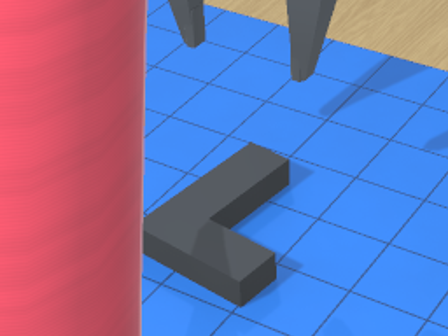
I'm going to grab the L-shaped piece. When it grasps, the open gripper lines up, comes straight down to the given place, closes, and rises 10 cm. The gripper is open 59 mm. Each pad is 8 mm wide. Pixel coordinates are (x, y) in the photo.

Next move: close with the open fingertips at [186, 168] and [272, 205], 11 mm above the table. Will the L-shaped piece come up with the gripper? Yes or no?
Yes
